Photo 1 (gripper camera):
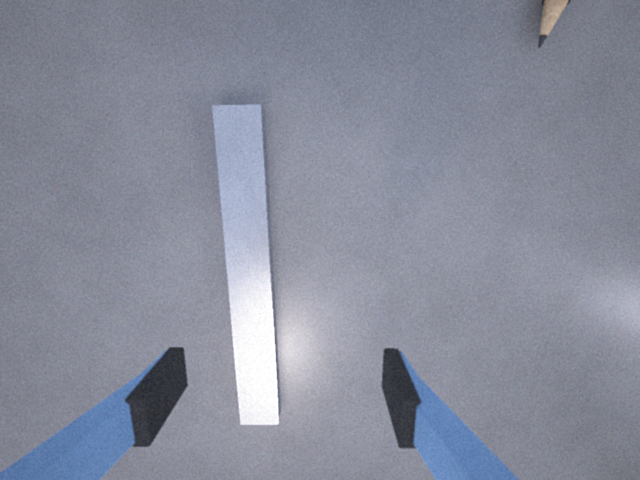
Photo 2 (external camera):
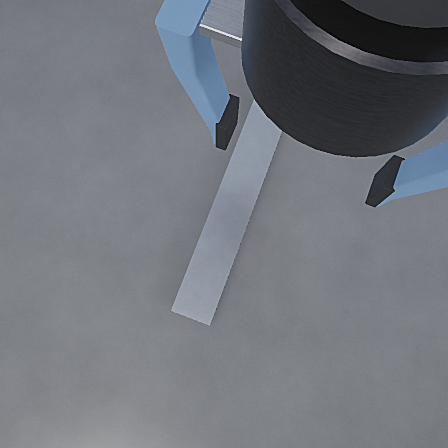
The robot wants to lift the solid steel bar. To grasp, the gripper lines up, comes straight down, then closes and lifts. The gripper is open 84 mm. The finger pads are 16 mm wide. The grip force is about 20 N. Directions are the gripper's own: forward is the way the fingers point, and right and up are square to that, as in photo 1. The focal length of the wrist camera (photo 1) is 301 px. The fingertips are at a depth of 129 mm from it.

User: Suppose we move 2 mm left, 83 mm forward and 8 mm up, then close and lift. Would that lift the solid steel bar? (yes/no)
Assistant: no

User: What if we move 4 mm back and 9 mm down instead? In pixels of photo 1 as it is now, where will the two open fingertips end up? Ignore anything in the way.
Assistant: (184, 391) and (382, 392)

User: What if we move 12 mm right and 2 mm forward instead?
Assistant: (215, 363) and (408, 364)

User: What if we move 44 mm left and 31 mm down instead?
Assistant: (96, 426) and (282, 427)

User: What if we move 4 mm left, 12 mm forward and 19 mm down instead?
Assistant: (193, 386) and (367, 387)

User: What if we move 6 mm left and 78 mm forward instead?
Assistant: (227, 294) and (350, 295)

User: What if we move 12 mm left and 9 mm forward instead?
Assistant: (169, 353) and (352, 354)
